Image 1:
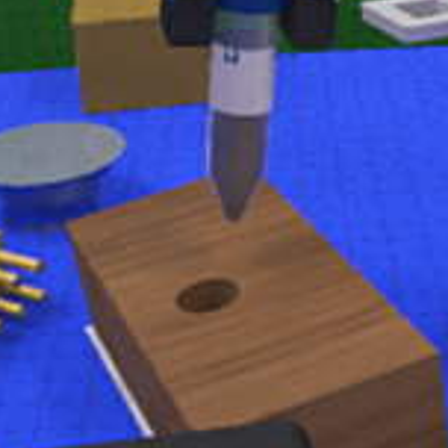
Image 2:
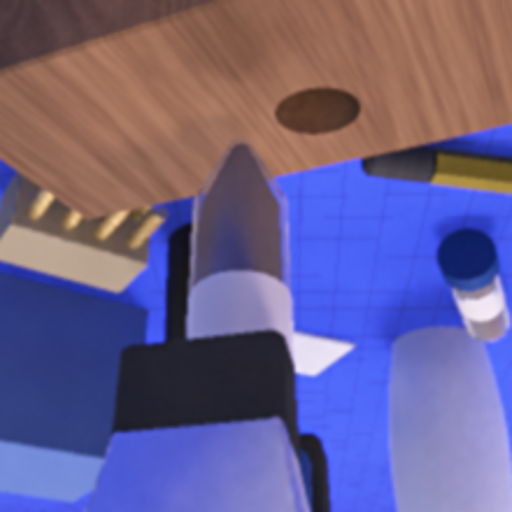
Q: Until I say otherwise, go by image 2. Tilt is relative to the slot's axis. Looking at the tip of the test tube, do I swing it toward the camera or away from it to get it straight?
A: Toward

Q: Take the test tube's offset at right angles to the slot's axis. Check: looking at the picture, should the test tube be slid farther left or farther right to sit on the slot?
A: Farther right

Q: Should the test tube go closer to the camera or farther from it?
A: Farther

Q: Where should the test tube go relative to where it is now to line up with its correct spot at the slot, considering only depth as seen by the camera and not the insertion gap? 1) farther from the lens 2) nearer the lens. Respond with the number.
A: 1

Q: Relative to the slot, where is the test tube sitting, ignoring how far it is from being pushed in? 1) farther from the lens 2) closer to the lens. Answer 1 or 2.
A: 2
